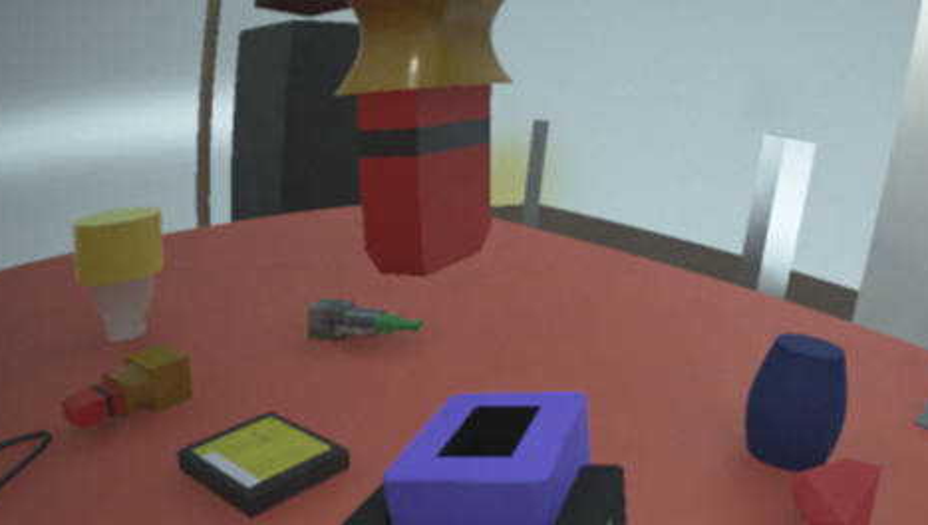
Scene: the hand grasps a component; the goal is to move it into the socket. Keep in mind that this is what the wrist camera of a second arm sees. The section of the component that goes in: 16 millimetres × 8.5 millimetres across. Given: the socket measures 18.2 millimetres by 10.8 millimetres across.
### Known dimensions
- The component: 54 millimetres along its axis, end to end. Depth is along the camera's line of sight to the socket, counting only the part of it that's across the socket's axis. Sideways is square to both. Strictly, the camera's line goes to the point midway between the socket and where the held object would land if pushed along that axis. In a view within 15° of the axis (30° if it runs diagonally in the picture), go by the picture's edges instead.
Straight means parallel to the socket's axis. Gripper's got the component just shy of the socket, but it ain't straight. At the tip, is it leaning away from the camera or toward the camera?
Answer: Away
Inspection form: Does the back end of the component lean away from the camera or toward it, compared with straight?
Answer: The back end leans 4.4° toward the camera.
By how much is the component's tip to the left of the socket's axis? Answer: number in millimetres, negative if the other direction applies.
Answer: 5.3
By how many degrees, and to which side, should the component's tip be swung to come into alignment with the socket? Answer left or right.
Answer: 2.7 degrees, right
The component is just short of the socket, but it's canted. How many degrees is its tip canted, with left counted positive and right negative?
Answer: +2.7°
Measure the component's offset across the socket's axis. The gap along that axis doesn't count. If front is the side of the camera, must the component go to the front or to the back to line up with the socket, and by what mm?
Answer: To the back, 3.2 mm.
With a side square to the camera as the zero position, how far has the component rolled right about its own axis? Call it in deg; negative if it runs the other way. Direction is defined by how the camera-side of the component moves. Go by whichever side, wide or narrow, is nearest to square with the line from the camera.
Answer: -34.9
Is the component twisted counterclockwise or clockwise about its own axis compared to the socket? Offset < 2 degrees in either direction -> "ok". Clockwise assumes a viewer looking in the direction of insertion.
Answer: clockwise
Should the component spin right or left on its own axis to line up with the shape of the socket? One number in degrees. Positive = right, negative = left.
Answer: 12.7
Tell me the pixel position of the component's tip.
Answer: (432, 262)
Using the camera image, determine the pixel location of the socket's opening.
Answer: (491, 429)
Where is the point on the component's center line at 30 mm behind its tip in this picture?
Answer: (428, 22)
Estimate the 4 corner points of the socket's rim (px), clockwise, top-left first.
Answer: (475, 406), (542, 405), (511, 457), (434, 457)
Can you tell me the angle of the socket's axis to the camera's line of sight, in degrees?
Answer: 67.7 degrees
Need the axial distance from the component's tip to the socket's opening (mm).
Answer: 25.1 mm
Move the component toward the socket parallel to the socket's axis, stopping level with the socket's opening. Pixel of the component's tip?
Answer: (455, 444)
